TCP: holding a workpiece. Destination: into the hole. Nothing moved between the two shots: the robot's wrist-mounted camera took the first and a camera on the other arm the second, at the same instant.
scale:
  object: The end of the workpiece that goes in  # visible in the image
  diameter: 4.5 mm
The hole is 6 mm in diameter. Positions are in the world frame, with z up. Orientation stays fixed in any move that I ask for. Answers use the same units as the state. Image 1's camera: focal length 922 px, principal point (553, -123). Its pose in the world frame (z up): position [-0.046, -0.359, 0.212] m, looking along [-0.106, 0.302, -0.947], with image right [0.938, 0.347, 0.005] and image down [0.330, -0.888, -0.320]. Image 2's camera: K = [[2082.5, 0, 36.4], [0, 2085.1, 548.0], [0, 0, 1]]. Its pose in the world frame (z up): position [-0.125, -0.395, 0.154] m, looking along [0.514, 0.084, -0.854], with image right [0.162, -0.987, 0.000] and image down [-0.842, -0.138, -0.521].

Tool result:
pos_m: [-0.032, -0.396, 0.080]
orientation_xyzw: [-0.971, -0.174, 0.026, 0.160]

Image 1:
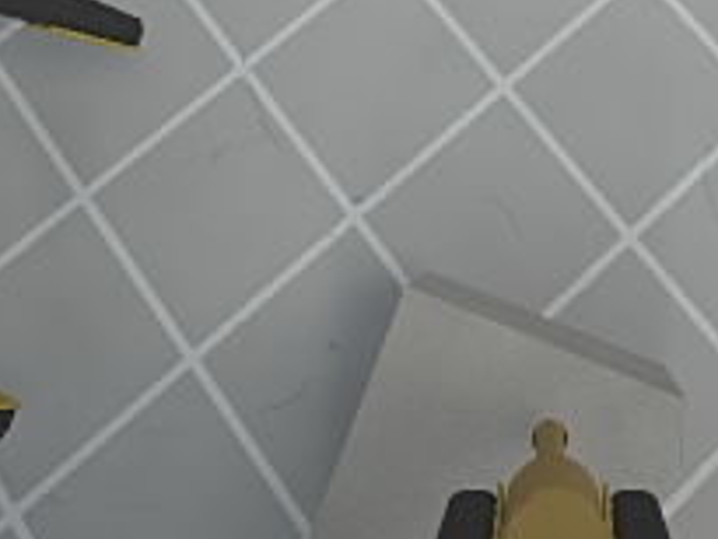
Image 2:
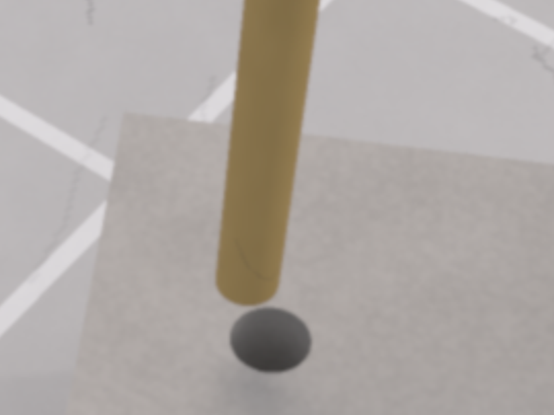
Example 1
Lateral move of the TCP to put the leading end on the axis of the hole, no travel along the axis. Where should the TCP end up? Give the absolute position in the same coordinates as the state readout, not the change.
[-0.031, -0.398, 0.080]

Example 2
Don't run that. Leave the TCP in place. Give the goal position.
[-0.032, -0.396, 0.080]
